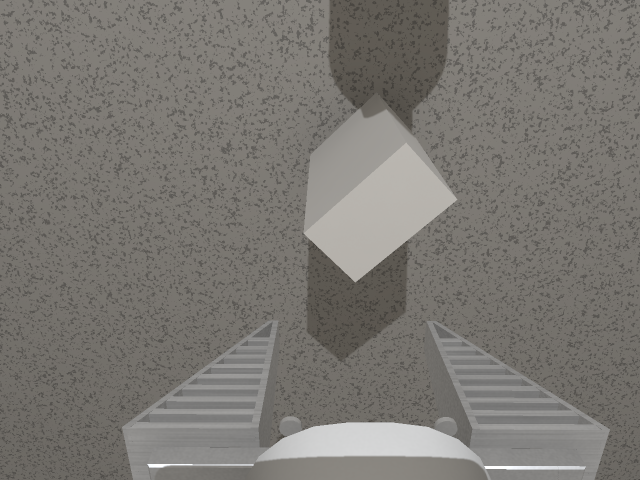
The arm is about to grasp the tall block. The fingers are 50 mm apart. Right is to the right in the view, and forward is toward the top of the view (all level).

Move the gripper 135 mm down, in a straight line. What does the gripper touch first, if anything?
The tall block

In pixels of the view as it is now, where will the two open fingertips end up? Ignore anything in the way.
(297, 198) and (383, 198)

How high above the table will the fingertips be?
55 mm
